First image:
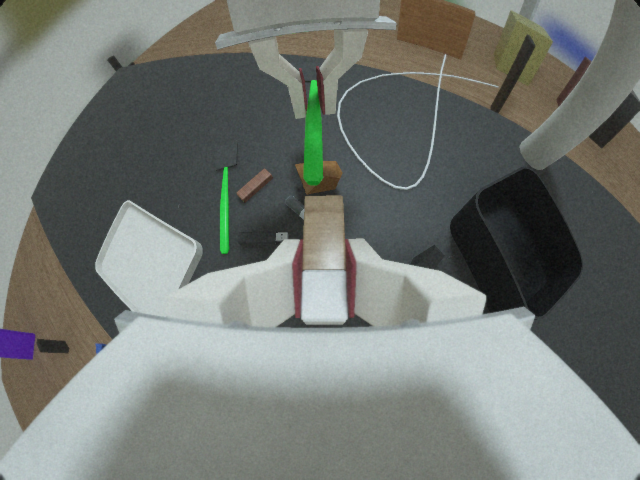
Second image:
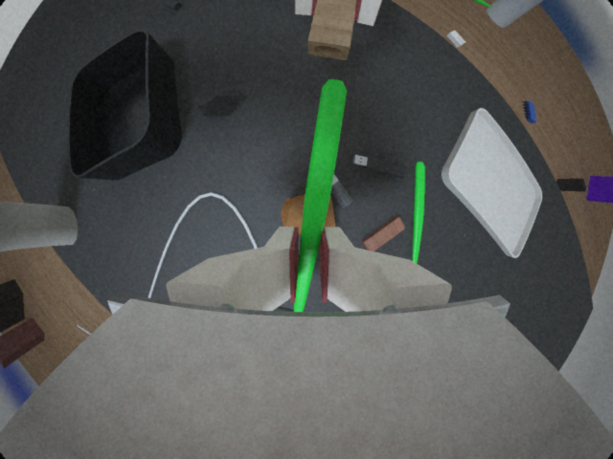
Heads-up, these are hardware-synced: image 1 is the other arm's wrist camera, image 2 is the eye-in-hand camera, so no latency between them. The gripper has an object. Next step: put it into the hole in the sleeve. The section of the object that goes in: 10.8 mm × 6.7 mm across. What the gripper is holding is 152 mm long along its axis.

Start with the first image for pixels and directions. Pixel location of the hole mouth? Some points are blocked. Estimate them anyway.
(323, 203)
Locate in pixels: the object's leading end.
(313, 183)
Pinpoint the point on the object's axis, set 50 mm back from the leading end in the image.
(313, 124)
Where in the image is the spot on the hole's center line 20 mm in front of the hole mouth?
(323, 173)
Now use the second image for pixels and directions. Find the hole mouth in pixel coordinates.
(328, 50)
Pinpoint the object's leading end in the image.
(335, 81)
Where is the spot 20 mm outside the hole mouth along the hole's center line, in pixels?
(321, 88)
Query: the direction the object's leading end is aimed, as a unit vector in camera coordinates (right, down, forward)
[0.15, -0.96, -0.24]
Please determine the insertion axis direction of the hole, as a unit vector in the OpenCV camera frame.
[0.17, -0.96, -0.25]
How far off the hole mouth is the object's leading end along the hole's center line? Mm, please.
14.7 mm
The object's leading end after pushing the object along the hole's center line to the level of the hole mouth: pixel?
(340, 54)
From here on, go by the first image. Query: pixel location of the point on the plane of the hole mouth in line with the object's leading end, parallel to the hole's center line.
(312, 206)
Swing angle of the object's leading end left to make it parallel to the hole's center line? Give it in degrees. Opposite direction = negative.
+1
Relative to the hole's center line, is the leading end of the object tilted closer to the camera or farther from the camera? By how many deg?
0 deg
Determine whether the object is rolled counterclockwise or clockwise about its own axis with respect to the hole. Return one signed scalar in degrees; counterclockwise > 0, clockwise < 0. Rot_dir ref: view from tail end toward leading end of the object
+4
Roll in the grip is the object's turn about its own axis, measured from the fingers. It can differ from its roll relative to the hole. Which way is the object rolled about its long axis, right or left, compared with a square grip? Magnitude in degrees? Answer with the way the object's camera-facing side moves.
Right, 6 deg
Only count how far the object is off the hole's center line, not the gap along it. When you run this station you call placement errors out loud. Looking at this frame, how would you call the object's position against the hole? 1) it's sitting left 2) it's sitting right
1
